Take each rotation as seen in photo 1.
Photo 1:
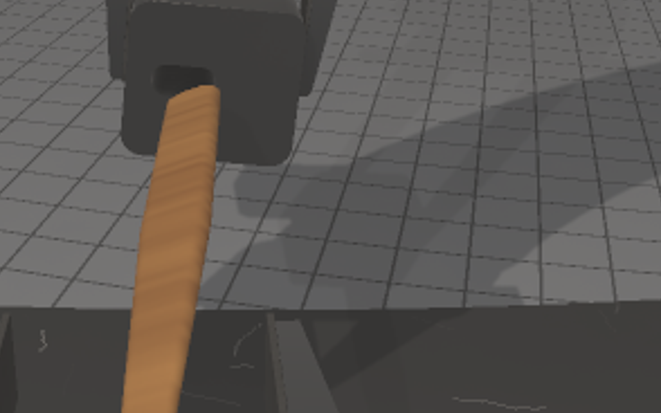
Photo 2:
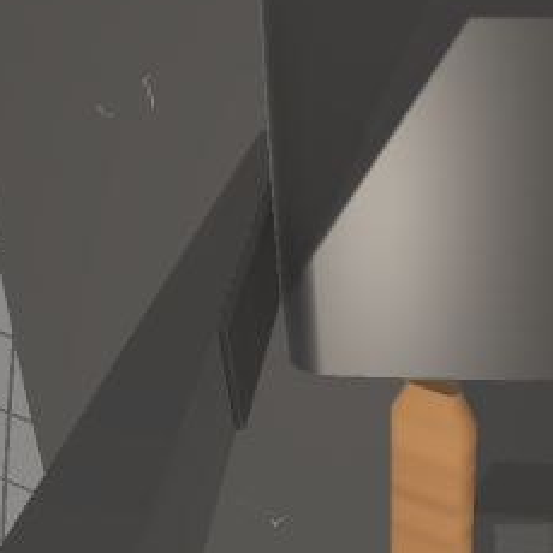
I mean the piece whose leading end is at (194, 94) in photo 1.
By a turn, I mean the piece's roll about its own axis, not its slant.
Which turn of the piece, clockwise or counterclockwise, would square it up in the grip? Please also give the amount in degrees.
clockwise, 20°
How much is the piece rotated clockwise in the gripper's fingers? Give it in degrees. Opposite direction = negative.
-20
